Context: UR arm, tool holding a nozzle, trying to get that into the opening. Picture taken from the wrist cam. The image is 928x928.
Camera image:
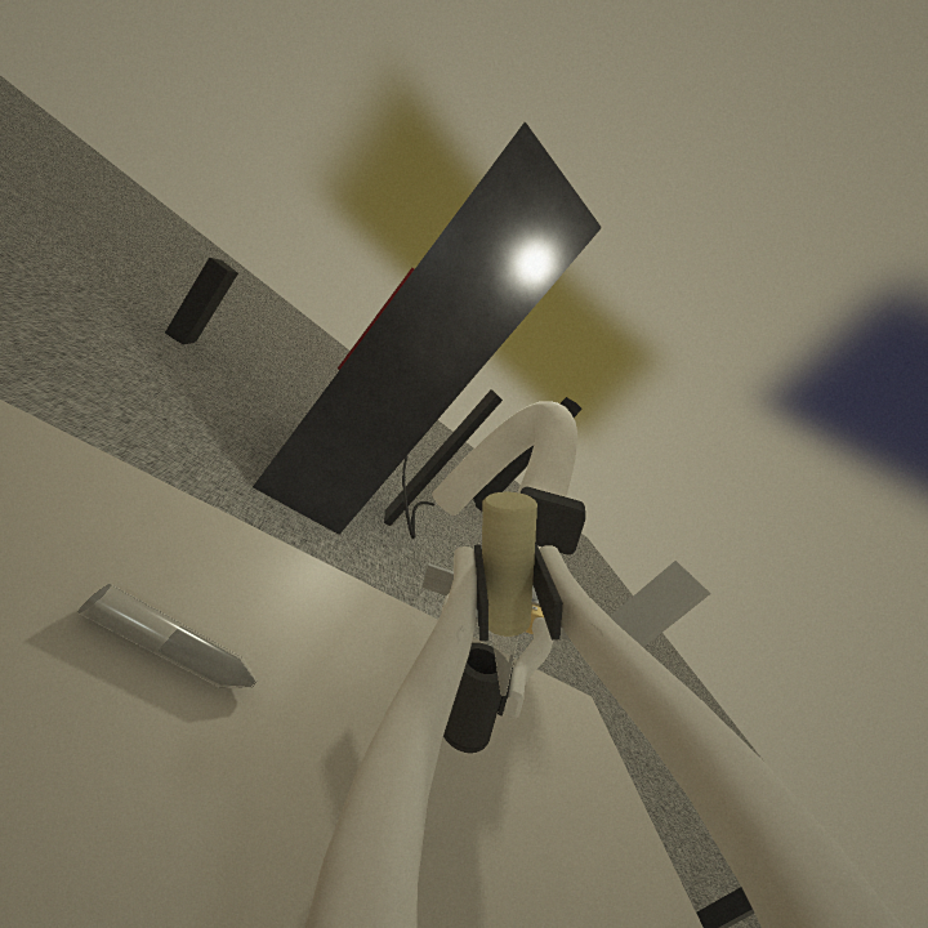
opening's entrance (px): (482, 660)
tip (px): (503, 693)
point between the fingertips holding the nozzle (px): (505, 558)
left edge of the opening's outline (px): (466, 654)
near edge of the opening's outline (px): (479, 672)
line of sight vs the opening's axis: 53°
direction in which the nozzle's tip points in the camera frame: [0.00, 0.96, 0.27]
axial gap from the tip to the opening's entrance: 10 mm
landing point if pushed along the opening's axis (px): (497, 714)
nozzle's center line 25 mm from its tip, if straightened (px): (519, 635)
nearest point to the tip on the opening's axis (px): (487, 642)

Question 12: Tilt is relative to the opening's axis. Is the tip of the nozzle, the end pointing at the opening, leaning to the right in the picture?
Yes

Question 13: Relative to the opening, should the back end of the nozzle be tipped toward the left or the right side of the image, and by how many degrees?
Toward the right side, 11 degrees

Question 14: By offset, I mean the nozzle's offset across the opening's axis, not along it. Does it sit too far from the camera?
No.

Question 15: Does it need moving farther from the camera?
Yes.

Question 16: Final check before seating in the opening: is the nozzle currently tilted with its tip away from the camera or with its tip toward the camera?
It is tilted with its tip 9° away from the camera.

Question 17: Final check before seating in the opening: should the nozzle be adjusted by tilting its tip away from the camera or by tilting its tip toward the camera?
It should be adjusted by tilting its tip 9° toward the camera.
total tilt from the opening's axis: 14°
